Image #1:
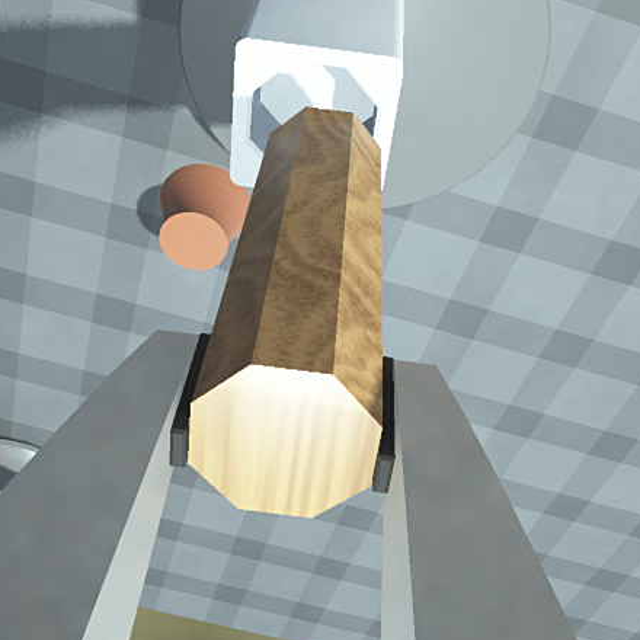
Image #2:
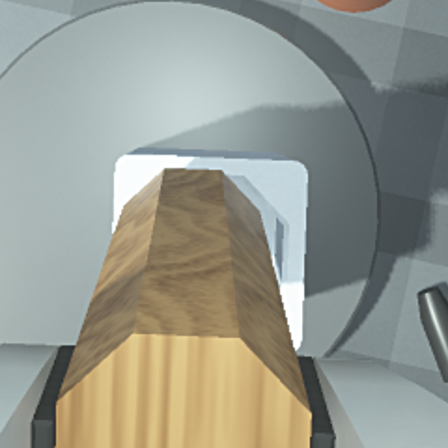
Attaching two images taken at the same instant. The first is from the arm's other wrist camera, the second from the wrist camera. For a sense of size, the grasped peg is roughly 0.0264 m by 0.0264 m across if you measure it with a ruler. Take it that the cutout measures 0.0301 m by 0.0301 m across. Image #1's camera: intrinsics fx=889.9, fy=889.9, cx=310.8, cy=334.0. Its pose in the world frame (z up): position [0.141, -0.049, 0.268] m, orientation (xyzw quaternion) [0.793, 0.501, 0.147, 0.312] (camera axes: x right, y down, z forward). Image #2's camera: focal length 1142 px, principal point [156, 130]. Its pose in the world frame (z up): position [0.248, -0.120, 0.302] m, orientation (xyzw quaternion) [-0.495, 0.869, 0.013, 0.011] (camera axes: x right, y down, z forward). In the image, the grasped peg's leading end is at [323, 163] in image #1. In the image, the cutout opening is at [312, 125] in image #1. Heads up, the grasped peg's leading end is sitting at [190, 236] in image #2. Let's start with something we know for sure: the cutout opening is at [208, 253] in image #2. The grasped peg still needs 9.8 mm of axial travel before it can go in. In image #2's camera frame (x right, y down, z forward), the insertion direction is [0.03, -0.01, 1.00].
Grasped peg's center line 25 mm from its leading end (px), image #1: [316, 208]
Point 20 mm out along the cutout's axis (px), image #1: [305, 166]
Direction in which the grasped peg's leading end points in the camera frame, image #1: [0.07, -0.55, 0.83]
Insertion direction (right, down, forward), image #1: [0.08, -0.64, 0.76]
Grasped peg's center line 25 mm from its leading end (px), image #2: [188, 269]
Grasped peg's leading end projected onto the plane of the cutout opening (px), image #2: [190, 231]
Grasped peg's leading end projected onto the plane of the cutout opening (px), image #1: [325, 143]
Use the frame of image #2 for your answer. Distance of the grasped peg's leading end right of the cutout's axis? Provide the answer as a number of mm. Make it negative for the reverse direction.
-4
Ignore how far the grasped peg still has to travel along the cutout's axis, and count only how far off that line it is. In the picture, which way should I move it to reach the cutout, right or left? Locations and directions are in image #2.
right
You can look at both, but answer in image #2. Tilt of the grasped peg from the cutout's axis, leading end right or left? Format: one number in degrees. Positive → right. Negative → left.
0
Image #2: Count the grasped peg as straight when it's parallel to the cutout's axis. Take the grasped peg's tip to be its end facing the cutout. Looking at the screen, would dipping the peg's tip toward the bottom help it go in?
Yes
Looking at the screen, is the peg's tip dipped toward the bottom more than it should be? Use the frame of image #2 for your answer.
No
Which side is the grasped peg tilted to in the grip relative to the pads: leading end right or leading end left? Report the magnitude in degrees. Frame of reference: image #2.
0°
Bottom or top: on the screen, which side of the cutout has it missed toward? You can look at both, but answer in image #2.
top
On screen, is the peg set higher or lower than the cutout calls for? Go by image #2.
higher
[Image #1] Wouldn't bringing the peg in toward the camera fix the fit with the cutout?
Yes
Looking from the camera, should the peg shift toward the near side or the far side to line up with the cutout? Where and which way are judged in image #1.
Near side
